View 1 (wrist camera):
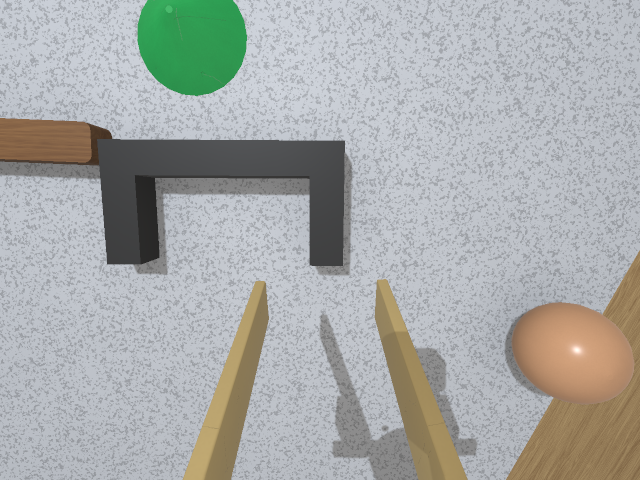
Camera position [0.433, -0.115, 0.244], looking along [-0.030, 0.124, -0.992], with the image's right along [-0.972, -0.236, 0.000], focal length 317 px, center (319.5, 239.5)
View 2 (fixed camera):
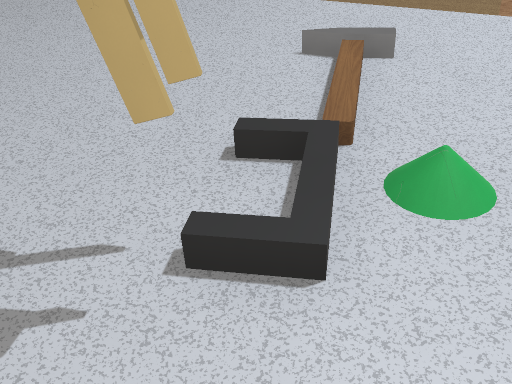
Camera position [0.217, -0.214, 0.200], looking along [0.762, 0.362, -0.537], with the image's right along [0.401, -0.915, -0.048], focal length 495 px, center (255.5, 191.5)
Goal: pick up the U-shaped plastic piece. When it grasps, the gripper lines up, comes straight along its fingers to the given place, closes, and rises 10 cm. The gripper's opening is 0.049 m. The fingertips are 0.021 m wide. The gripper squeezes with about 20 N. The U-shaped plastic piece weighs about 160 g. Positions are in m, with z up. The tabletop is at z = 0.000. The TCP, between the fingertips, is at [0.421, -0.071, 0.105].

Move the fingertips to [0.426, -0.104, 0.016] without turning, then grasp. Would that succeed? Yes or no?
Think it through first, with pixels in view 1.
Open fingertips: [291, 216] and [359, 215]
Their height above the table: 0.016 m
Way in: clear.
The fingers overlap it by 0.013 m from their tips.
Width at the pads: 0.023 m
Once gripped, the pads press on it head-on.
Weight: about 160 g
Center of mass: [228, 186]
The pads can hold that.
Answer: Yes

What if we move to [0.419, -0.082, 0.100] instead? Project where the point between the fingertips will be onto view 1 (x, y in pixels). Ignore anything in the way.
[332, 275]

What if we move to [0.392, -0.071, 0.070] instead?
[371, 292]

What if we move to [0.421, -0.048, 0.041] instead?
[312, 302]

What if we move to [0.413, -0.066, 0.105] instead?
[337, 313]
